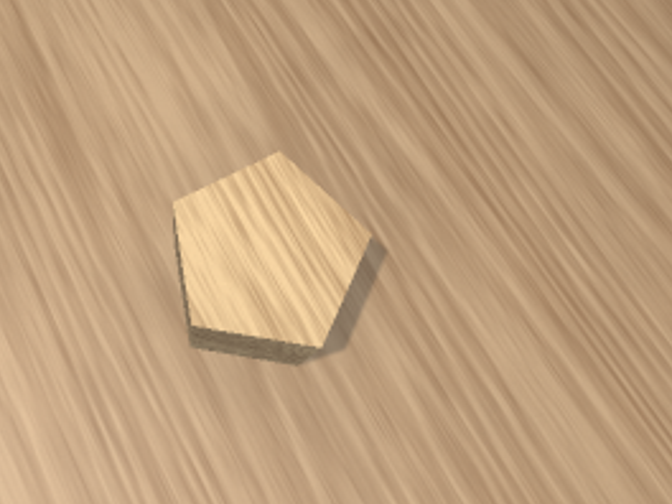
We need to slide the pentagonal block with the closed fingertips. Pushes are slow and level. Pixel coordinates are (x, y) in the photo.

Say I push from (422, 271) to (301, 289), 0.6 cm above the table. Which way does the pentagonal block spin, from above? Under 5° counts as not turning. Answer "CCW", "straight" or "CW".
straight
